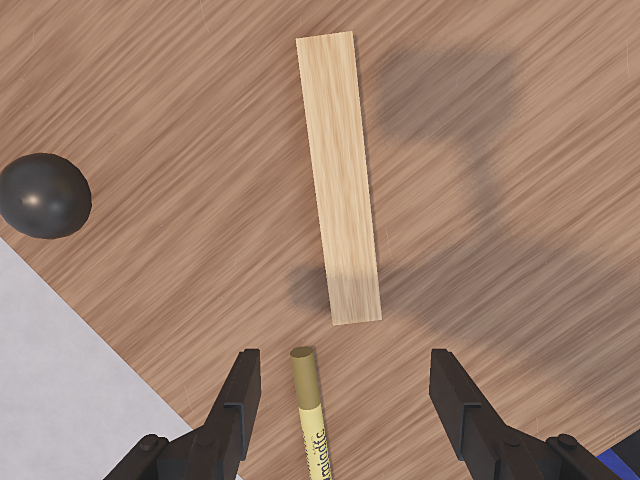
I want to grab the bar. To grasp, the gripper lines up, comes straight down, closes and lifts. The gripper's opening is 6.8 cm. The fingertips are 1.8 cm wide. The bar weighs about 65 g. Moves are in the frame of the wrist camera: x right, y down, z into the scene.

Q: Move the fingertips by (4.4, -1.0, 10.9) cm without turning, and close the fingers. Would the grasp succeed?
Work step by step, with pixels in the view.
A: Open fingertips: (350, 304) and (451, 304)
Their height above the table: 1.1 cm
Way in: a finger hits the bar at (341, 322).
Answer: No

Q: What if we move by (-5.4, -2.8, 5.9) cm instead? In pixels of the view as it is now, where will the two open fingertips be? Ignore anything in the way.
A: (177, 286) and (301, 286)

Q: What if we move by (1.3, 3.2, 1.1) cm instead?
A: (295, 438) and (453, 438)

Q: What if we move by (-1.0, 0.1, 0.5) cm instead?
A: (238, 371) and (402, 371)

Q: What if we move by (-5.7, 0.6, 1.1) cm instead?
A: (131, 376) and (290, 376)

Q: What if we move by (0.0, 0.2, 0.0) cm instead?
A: (260, 377) and (429, 377)

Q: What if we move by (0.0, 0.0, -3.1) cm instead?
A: (247, 402) and (455, 402)

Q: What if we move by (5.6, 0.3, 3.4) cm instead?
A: (385, 356) and (525, 356)
